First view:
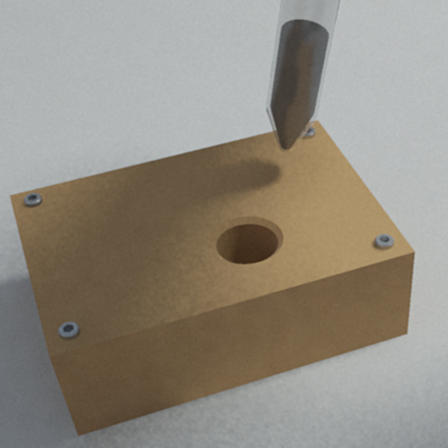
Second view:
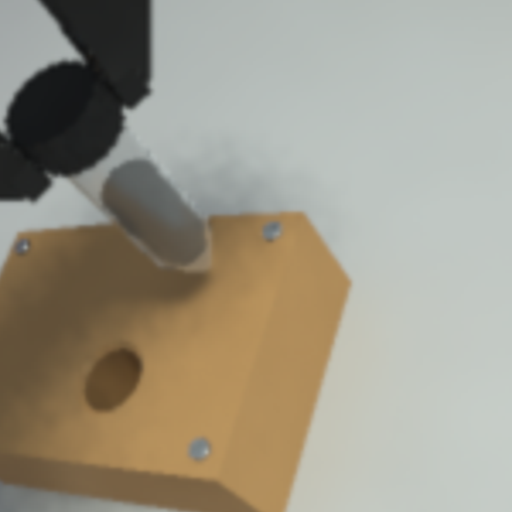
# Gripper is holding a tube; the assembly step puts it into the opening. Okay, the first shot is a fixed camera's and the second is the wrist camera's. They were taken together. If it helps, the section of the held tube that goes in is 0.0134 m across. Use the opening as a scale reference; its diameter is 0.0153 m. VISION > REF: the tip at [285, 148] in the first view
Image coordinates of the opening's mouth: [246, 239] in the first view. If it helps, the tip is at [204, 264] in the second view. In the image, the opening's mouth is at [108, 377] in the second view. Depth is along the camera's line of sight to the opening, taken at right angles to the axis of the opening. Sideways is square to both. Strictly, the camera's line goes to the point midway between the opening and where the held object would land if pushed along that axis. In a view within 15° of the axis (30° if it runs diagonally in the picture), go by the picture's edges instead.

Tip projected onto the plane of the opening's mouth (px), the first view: [286, 165]
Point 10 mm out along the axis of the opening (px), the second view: [81, 356]
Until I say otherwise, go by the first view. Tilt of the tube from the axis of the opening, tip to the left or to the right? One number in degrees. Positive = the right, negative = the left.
-10
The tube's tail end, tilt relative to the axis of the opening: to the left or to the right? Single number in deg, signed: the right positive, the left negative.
+10
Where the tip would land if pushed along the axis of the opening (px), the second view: [216, 278]
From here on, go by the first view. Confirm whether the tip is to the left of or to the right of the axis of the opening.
Right
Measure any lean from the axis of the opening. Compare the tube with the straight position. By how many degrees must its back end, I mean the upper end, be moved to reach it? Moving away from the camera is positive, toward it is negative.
+4°
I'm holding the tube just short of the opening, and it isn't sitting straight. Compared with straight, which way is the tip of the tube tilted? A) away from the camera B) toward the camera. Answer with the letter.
A
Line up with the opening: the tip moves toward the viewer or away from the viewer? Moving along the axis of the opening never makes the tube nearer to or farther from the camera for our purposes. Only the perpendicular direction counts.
Toward
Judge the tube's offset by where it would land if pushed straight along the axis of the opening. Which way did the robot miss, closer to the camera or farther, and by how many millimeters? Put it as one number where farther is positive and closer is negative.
+29.3 mm
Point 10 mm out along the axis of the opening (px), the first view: [243, 207]
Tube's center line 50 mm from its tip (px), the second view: [83, 138]
